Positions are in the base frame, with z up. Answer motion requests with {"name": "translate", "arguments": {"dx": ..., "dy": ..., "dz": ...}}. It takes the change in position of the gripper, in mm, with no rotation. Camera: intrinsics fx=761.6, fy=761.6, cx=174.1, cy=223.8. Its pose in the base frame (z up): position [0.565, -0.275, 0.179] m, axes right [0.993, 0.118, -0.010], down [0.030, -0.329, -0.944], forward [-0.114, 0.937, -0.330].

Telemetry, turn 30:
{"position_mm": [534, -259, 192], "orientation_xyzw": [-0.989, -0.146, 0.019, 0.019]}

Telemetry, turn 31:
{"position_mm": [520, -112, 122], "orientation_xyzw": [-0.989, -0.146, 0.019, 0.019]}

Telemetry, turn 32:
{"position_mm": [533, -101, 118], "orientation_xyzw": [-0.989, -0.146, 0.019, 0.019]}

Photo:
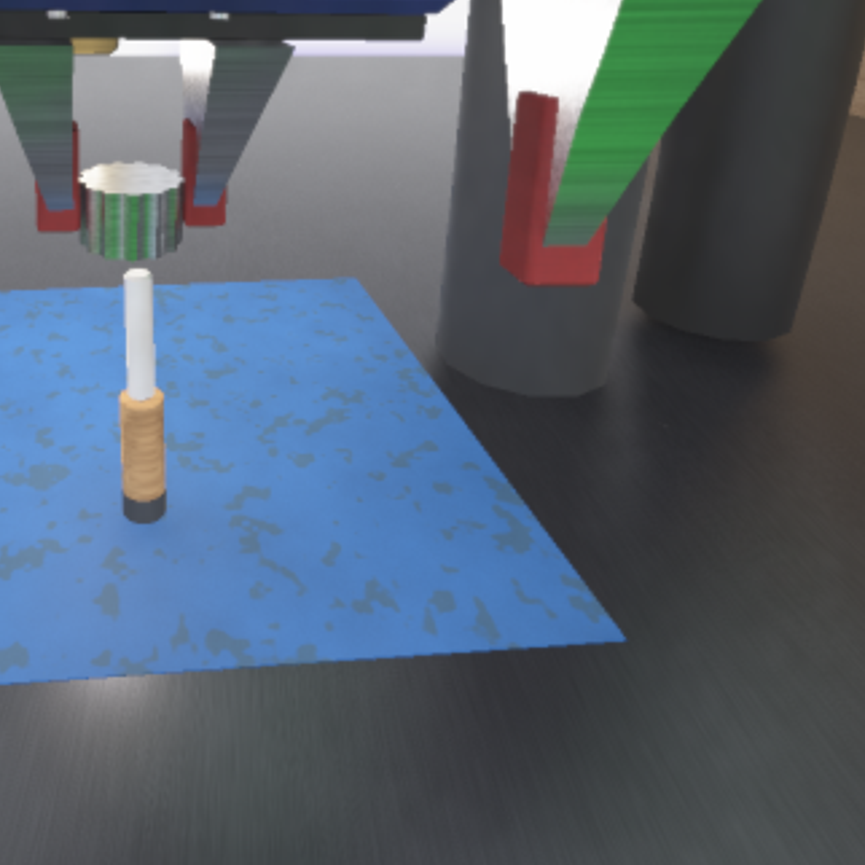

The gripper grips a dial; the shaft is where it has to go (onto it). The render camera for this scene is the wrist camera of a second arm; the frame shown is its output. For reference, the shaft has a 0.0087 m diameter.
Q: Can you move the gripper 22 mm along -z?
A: {"name": "translate", "arguments": {"dx": 0, "dy": 0, "dz": -22}}
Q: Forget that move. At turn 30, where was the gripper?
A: [534, -259, 192]
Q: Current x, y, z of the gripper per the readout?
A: [533, -101, 118]
